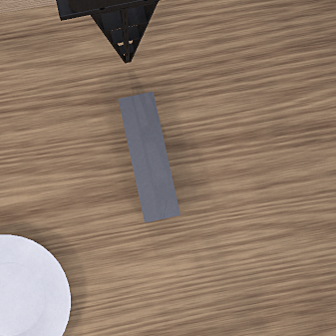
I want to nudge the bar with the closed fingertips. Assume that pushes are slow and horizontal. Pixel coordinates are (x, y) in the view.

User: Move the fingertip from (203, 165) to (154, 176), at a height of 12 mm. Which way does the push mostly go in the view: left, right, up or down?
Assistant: left

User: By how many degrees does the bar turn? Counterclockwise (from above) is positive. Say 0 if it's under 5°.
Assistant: -17
